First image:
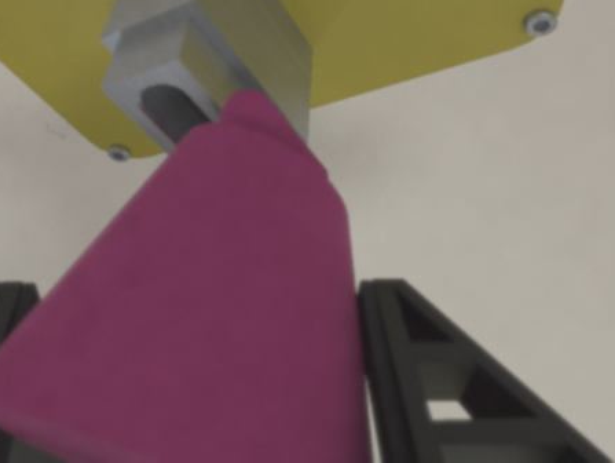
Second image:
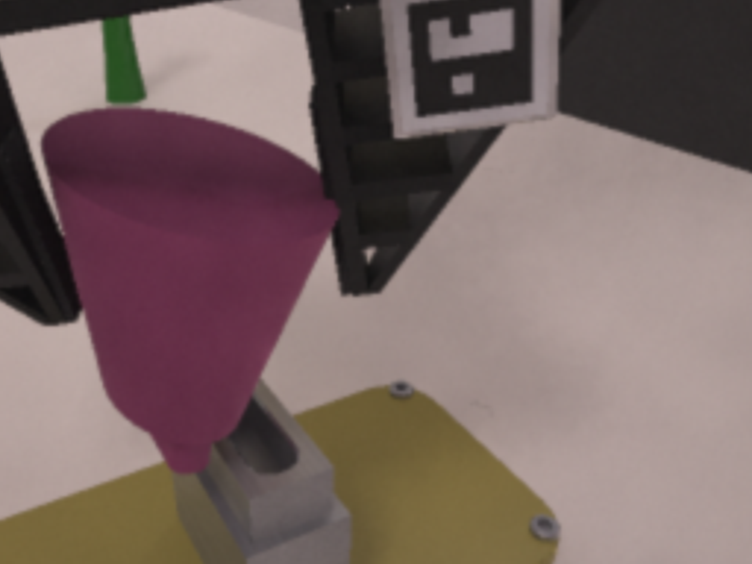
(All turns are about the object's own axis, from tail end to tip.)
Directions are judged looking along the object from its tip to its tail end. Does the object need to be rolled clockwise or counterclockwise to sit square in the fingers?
Counterclockwise
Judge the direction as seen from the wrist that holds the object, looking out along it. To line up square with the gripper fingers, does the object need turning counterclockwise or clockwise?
Clockwise
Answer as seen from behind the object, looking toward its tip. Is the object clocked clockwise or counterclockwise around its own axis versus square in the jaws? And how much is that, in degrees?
34° counterclockwise
